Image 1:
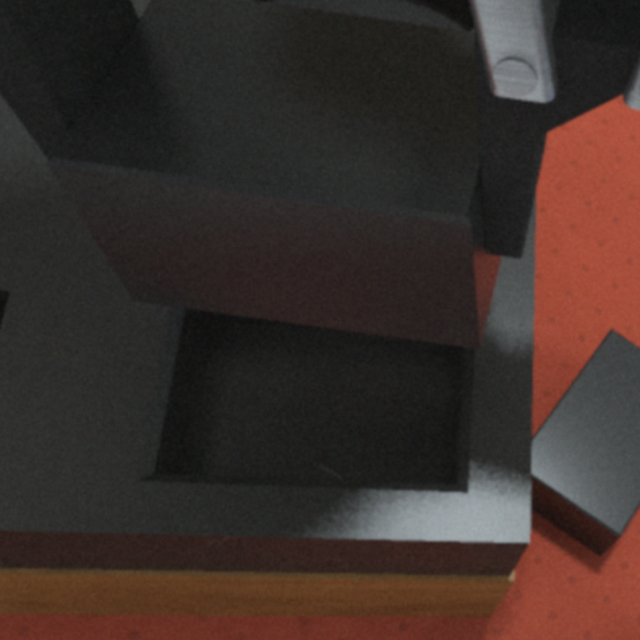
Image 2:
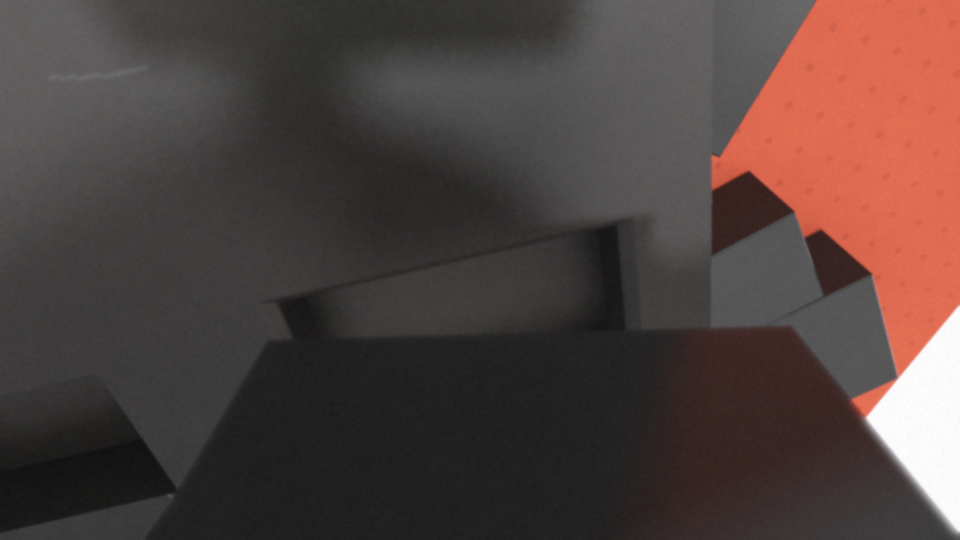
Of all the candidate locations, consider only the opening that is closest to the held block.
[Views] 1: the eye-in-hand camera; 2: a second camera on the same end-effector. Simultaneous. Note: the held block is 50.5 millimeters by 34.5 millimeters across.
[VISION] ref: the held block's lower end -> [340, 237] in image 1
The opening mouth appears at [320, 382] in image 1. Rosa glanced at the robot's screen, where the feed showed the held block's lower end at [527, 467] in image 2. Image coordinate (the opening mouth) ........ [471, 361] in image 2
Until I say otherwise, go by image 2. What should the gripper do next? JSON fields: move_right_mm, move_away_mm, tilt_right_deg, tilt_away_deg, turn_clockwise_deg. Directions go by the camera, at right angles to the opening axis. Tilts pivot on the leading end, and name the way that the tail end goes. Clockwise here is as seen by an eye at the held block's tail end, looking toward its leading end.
{"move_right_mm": -4.4, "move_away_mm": 11.9, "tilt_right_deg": 7, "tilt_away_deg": 9, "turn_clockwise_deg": -9}
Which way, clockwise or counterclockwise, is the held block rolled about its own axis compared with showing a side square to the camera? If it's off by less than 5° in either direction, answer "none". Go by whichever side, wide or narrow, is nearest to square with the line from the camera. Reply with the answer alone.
none
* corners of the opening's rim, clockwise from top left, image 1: [185, 285], [466, 306], [457, 481], [150, 470]
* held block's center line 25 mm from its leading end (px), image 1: [307, 113]
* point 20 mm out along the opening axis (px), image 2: [488, 458]
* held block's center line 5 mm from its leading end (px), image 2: [530, 501]
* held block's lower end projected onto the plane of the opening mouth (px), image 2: [487, 296]
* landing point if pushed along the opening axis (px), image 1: [353, 326]
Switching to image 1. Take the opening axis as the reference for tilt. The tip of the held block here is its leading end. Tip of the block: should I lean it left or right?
Left.
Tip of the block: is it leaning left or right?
Right.
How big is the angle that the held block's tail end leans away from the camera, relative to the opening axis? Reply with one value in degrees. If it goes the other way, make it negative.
10.7
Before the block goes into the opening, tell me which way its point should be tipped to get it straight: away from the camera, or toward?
Away
